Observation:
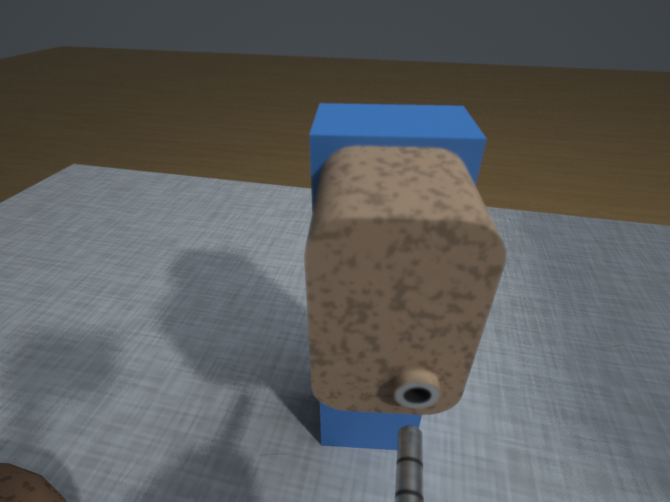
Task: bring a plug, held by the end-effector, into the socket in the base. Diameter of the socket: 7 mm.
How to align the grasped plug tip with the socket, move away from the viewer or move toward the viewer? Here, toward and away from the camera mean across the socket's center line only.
Toward
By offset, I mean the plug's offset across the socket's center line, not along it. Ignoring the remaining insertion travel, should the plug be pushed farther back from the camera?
No.
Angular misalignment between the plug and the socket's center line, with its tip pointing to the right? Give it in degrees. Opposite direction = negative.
+6
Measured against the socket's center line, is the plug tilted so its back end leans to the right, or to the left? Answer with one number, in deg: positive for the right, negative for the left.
-6
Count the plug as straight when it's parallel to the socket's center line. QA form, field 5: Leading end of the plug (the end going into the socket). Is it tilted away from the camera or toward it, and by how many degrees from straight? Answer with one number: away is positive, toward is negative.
3°
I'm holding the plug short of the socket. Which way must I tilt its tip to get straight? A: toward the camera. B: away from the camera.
A
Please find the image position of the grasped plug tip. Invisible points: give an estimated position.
(410, 430)
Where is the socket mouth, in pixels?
(417, 395)
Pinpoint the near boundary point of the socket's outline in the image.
(416, 387)
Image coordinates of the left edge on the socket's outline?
(403, 396)
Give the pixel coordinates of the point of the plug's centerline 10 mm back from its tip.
(409, 468)
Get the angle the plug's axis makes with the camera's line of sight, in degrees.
58
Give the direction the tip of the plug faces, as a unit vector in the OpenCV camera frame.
[0.17, -0.55, 0.82]
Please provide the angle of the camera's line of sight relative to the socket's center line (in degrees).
56
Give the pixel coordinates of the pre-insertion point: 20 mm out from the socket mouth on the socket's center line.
(427, 480)
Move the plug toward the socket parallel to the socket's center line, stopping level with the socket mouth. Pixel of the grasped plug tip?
(409, 422)
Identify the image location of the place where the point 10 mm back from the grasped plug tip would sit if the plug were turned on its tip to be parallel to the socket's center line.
(414, 469)
